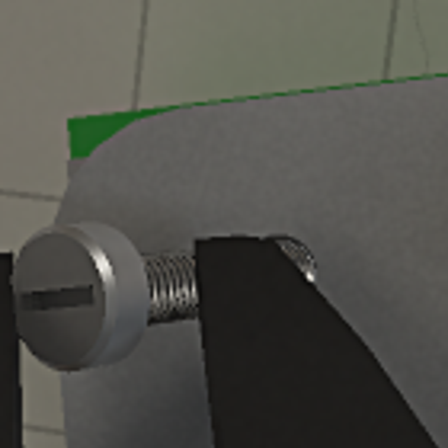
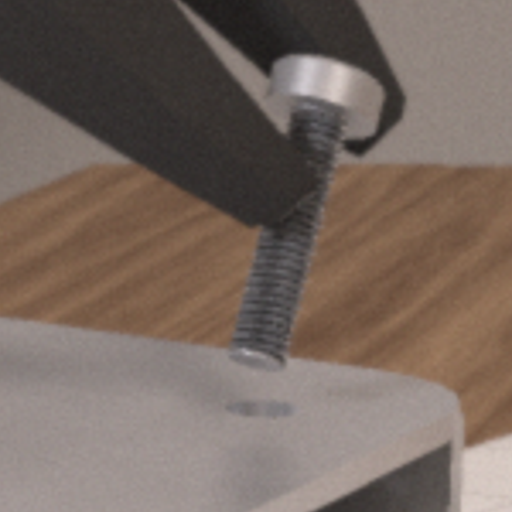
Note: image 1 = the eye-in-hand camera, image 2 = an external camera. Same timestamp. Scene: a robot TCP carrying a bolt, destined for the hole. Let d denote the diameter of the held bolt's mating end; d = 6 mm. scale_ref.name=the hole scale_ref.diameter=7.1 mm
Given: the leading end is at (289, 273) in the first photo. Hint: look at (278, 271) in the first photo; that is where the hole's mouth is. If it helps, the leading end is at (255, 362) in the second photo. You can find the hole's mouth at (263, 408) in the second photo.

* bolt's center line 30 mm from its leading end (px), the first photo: (62, 298)
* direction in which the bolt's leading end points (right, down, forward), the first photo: [0.68, -0.09, 0.73]
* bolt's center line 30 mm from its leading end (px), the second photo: (329, 81)
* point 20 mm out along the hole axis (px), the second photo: (268, 210)
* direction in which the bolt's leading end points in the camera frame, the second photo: [-0.21, 0.95, -0.21]
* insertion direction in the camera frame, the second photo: [-0.07, 0.96, 0.26]
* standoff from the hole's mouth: 0.50 cm
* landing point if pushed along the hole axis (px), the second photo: (254, 412)
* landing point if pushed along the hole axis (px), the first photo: (296, 271)

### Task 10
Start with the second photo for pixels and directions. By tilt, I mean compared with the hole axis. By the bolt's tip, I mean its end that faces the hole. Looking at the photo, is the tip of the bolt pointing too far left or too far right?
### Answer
It's pointing too far left.

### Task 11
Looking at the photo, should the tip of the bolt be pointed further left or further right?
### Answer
It should be pointed further right.

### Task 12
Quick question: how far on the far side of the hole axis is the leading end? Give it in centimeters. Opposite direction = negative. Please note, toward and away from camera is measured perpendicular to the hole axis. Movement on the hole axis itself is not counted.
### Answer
-0.14

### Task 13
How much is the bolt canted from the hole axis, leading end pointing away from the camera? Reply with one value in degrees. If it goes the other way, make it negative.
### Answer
-26

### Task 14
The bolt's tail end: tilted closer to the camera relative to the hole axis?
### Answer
no
